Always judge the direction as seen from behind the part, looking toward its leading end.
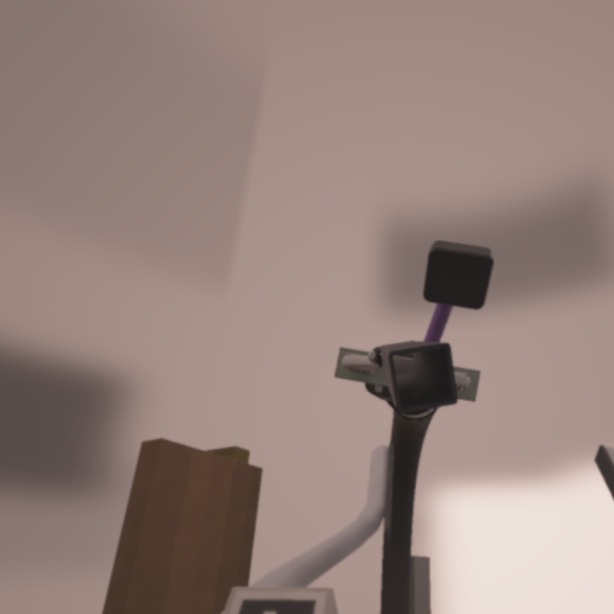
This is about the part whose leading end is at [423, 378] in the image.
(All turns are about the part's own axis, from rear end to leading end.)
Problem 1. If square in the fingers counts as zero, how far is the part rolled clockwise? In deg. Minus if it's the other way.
18
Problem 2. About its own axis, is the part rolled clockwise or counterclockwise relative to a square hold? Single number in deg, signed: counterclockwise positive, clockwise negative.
-18
